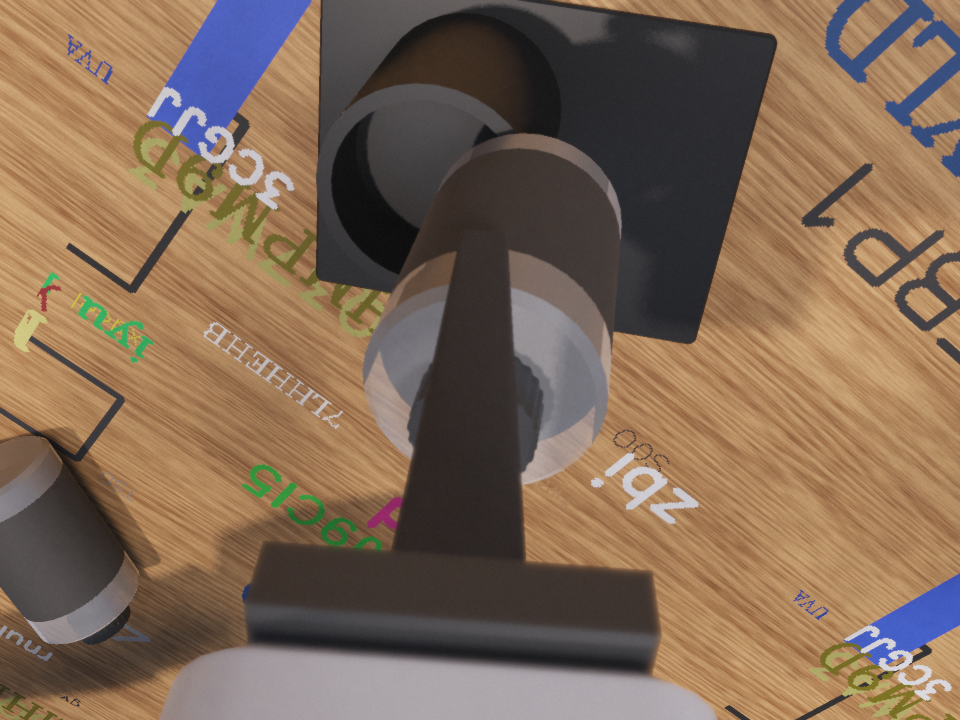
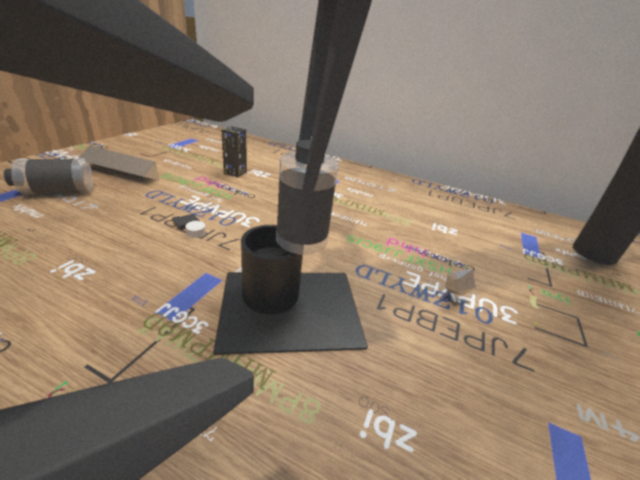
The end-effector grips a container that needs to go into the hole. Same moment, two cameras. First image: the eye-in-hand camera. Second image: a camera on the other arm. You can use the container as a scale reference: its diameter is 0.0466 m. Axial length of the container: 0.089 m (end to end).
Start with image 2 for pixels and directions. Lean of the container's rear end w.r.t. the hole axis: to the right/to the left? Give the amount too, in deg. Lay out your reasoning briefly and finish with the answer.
Leading end at (301, 240)
30 mm back along its center line: (304, 212)
If it were straight, that would be at (304, 212)
The difference has a component of 0.0 px to the left
At about 1.16 px/mm, that's 0.0 / 1.16 = 0.0 mm
Its rear end leans asin(0.0 / 30) = 0° that way
Answer: 0 degrees
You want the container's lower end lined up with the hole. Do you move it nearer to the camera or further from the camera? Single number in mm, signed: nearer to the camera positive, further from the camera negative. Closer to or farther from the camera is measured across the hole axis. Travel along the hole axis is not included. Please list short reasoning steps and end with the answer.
Image 2: leading end at (301, 240), hole at (272, 240)
Image 1: leading end at (527, 220), hole at (426, 195)
Let g be the gap along the axis, d the offset away from image 2's camera, and s the offset to the right in image 2
s ≈ 26.3 mm
In image 2 it looks 0.7 mm out along the axis: 0.83 g + 0.56 d - 0.03 s = 0.7
In image 1 it looks -5.8 mm out along the axis: 0.45 g - 0.87 d - 0.22 s = -5.8
Solving: g = 1.3 mm, d = 0.7 mm
Answer: 0.7
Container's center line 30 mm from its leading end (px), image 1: (512, 277)
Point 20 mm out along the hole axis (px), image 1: (409, 230)
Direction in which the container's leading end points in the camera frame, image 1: [0.15, -0.54, 0.83]
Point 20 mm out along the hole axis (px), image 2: (273, 221)
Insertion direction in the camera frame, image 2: [-0.11, 0.83, 0.55]
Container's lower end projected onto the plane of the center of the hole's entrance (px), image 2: (301, 242)
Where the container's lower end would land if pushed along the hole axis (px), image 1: (528, 217)
